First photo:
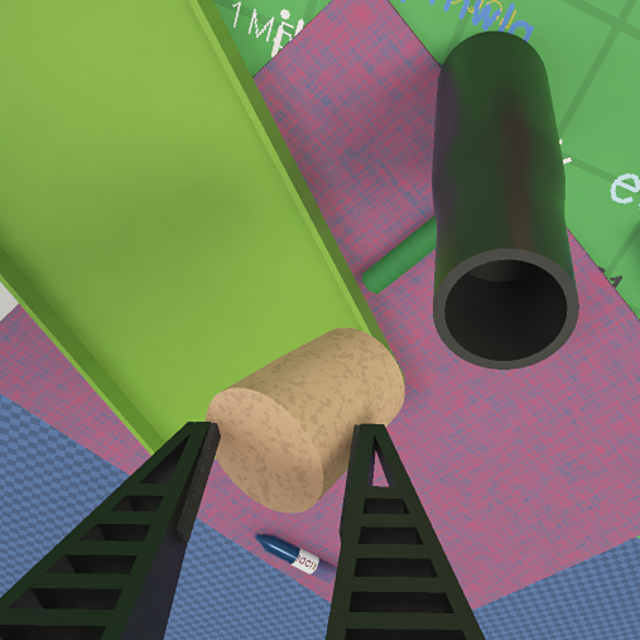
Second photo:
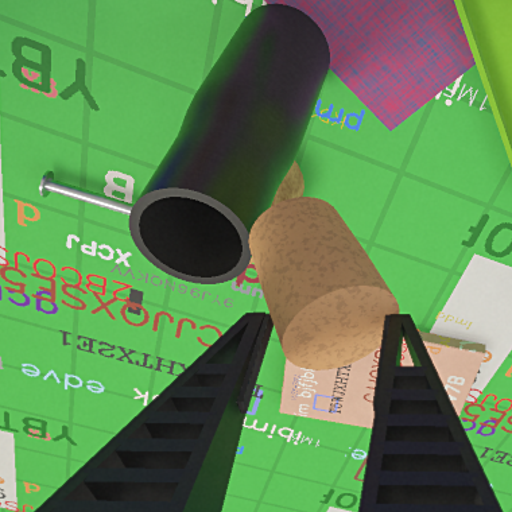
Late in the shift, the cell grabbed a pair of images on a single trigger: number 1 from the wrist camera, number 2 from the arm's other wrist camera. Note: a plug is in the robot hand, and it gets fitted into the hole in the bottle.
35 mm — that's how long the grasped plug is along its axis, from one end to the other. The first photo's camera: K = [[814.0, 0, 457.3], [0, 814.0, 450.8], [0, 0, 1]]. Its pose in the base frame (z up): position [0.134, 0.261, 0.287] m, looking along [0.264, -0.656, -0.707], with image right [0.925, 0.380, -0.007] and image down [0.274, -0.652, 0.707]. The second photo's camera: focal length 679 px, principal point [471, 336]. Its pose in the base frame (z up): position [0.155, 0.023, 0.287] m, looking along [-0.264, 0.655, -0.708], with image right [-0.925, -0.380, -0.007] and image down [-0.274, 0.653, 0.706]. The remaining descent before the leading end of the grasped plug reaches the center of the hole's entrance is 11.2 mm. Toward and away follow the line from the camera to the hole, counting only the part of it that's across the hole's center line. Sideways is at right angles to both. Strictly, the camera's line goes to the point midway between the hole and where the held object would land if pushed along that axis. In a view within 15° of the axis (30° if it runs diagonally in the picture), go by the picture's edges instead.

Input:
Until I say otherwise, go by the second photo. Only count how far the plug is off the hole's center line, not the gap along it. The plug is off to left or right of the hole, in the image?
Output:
Right

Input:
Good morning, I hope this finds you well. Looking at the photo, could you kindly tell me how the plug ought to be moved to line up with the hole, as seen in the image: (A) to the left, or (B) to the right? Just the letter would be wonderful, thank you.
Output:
A

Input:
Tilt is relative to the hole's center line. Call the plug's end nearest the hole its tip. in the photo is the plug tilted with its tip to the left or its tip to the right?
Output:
left

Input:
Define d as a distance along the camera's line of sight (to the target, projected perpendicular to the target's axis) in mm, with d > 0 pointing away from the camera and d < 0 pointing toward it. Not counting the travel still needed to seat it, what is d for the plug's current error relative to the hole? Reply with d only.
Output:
-25.6

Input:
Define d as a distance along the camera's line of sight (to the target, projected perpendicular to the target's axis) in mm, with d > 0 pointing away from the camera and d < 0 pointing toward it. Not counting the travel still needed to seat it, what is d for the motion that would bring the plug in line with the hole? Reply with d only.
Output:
25.6
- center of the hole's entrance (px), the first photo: [505, 313]
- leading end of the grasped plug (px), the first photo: [358, 377]
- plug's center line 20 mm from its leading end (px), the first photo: [306, 418]
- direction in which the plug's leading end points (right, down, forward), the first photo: [0.46, -0.51, 0.73]
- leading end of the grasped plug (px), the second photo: [296, 234]
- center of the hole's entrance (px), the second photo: [191, 239]
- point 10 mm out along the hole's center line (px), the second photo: [180, 261]
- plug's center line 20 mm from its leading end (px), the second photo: [322, 287]
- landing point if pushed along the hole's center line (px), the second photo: [304, 210]
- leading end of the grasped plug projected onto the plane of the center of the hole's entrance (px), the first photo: [363, 347]
